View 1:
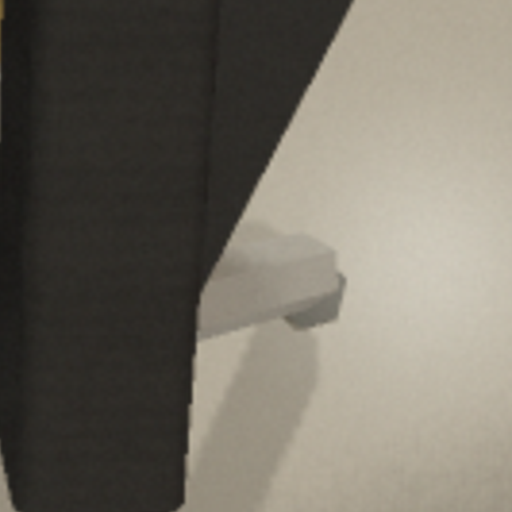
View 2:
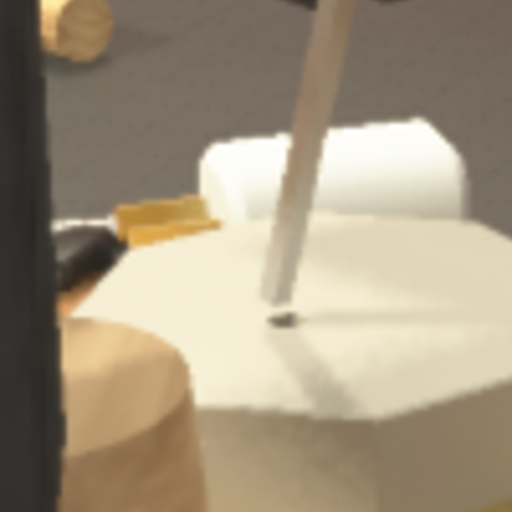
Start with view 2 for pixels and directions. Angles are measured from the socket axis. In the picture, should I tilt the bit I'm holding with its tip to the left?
No

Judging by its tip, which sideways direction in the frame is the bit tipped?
Left

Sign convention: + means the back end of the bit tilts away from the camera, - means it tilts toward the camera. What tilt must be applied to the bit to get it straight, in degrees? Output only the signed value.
+15.5

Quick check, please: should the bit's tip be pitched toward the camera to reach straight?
Yes

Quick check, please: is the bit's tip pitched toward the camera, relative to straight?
No

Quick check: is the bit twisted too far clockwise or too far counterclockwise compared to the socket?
counterclockwise

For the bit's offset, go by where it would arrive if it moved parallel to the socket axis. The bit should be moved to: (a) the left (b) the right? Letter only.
b
